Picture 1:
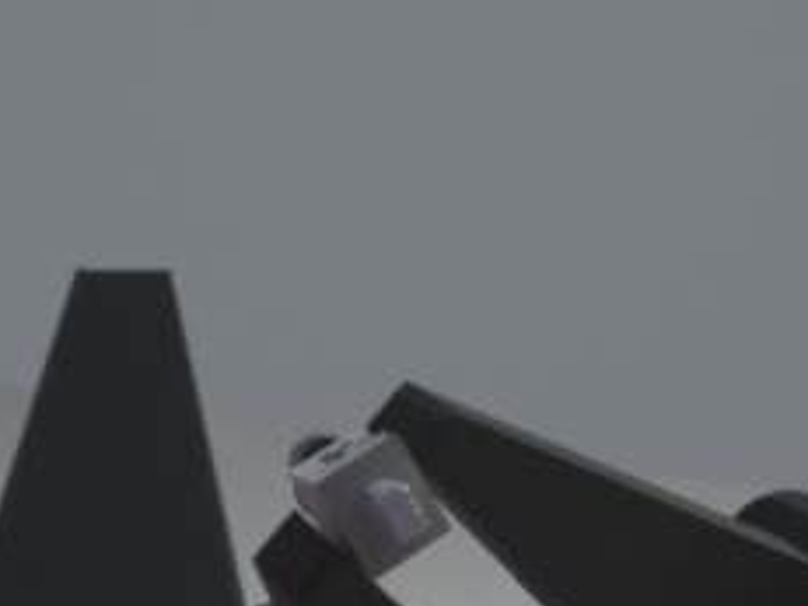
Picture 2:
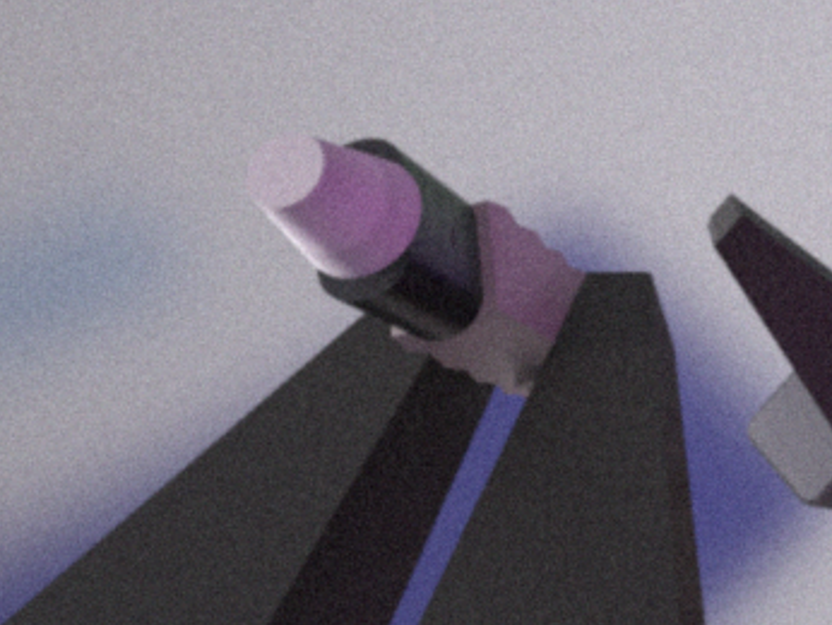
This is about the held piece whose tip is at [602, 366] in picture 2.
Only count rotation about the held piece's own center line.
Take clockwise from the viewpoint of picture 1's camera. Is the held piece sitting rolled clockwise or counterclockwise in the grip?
Clockwise

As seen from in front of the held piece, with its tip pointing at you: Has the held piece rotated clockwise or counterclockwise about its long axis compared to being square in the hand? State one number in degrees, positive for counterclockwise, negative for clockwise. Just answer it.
-17

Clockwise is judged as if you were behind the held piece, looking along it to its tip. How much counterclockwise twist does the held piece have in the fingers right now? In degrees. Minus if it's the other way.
17

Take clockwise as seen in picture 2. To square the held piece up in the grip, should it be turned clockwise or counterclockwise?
Clockwise
